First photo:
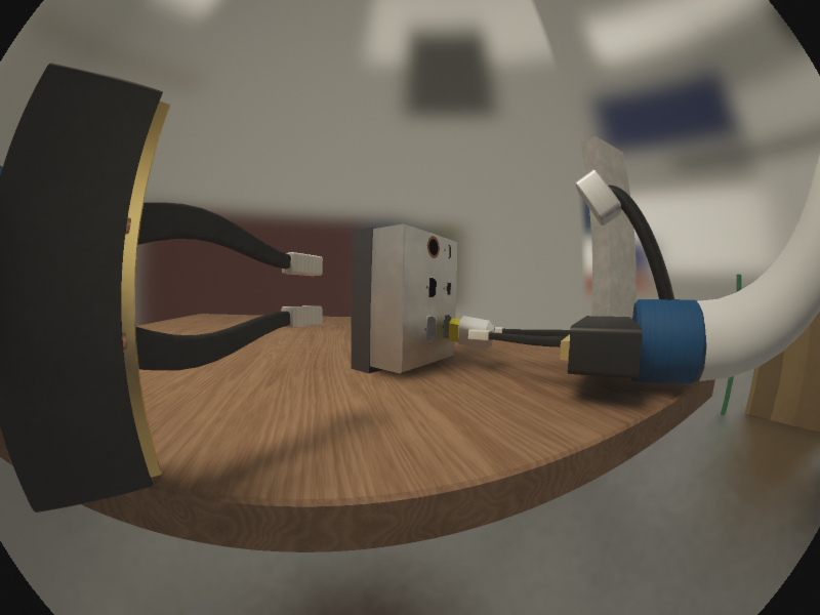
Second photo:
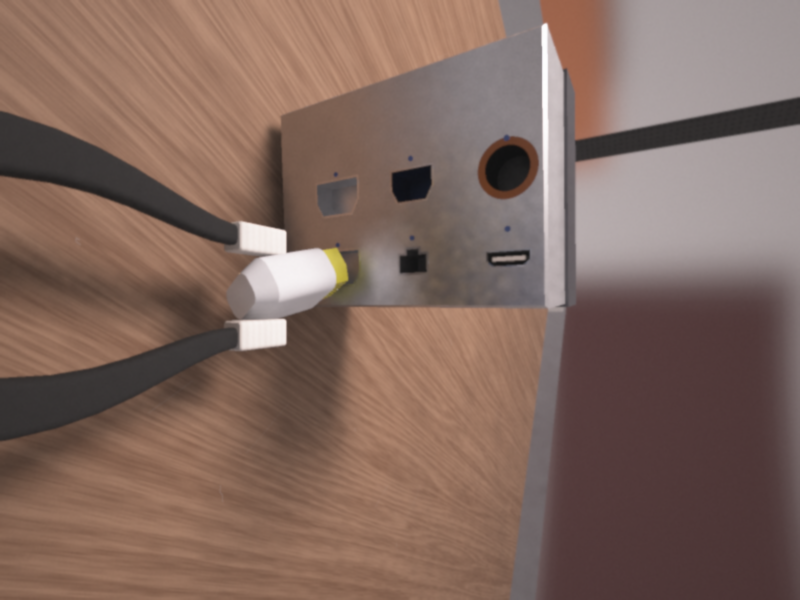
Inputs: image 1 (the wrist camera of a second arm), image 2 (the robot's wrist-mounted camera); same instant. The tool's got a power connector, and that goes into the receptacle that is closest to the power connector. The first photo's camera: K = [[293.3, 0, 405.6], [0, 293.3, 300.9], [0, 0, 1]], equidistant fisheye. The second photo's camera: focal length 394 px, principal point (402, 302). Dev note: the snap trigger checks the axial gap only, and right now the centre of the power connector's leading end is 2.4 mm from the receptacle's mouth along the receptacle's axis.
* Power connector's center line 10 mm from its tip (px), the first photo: (460, 329)
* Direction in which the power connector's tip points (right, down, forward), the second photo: [0.60, -0.23, 0.76]
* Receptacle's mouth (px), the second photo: (338, 268)
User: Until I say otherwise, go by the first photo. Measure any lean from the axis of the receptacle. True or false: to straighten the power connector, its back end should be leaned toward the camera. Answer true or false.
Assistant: true
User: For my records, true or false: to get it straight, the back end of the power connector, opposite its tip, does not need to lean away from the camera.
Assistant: True
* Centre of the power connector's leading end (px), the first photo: (451, 327)
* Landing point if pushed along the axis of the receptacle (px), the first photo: (449, 327)
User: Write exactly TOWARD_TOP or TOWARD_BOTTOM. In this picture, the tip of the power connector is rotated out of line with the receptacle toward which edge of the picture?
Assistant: TOWARD_TOP
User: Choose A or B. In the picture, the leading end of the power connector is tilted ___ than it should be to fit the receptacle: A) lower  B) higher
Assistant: B
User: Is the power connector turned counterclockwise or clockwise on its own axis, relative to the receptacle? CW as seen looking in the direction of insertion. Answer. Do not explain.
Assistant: Counterclockwise
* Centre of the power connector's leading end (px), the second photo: (331, 274)
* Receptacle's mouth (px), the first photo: (447, 325)
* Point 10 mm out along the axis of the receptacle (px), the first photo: (456, 326)
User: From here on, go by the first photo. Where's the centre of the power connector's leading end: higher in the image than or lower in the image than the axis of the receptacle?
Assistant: Lower
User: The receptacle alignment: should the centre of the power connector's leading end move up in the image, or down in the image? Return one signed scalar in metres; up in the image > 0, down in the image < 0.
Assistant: 0.0016
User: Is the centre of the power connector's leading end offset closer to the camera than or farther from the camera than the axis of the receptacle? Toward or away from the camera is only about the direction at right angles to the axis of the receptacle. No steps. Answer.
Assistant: Farther
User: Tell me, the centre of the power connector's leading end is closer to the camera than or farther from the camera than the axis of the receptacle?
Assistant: Farther
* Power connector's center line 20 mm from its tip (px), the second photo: (293, 284)
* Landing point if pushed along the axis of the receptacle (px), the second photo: (335, 274)
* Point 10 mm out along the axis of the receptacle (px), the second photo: (322, 267)
